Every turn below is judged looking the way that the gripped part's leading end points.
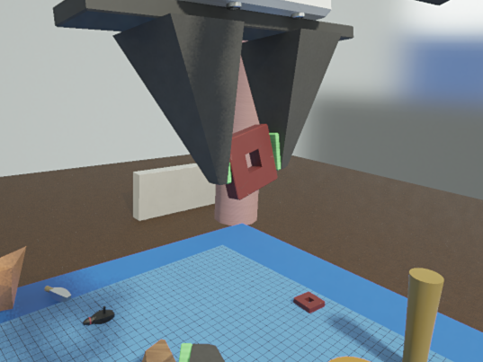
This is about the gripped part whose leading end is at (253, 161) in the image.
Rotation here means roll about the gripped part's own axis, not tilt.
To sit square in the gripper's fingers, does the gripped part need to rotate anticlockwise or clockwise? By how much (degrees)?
anticlockwise, 10 degrees
